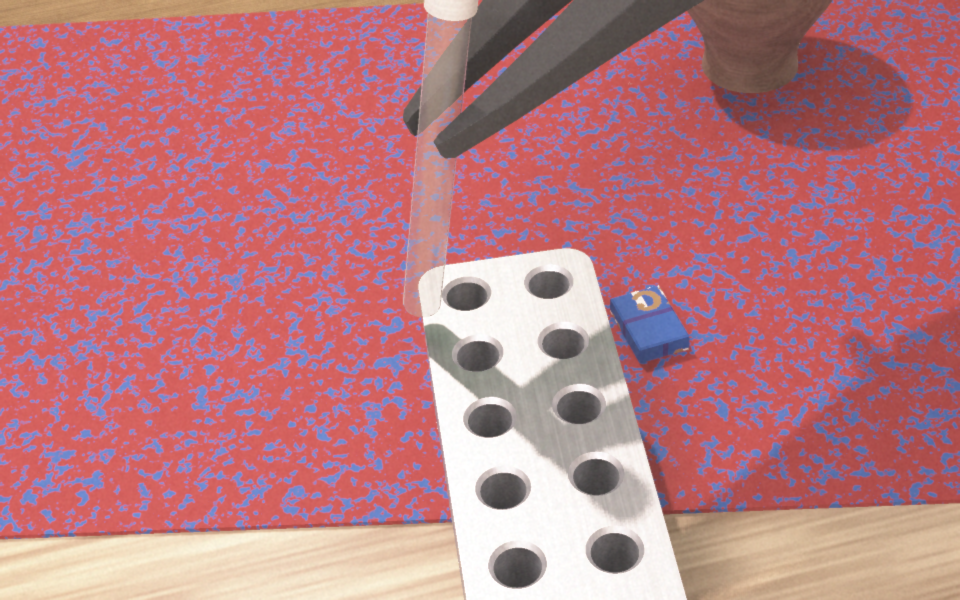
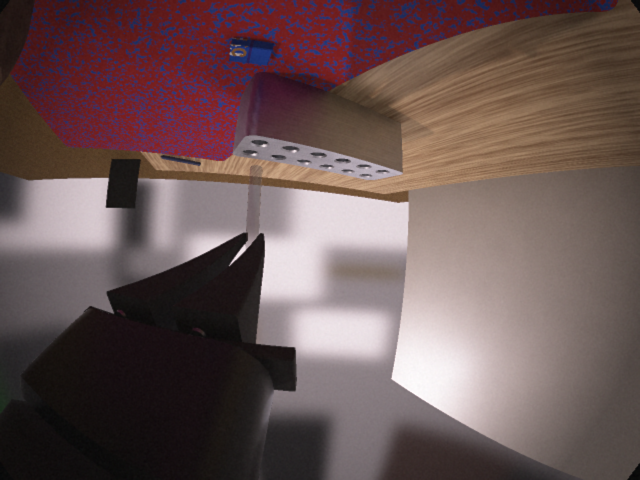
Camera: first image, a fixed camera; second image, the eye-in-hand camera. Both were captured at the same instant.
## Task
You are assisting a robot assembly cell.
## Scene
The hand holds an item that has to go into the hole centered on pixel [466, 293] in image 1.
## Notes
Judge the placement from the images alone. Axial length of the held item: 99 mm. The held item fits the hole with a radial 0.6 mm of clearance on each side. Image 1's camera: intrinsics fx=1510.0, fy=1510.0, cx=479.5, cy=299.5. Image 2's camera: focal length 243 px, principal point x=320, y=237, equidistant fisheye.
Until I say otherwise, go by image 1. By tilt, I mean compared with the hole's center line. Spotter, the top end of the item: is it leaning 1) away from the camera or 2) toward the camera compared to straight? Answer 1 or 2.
1
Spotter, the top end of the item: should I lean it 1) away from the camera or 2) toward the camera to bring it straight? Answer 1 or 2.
2
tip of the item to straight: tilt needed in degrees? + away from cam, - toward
+3°
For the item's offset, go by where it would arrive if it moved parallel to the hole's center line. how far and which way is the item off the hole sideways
12.8 mm left
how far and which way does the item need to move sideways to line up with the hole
12.8 mm right
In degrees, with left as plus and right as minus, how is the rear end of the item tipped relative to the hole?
-10°
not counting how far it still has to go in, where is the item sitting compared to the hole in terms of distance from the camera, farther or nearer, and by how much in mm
nearer, 10.5 mm
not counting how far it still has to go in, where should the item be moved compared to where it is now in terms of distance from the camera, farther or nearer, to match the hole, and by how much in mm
farther, 10.5 mm
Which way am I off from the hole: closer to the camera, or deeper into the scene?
Closer to the camera.
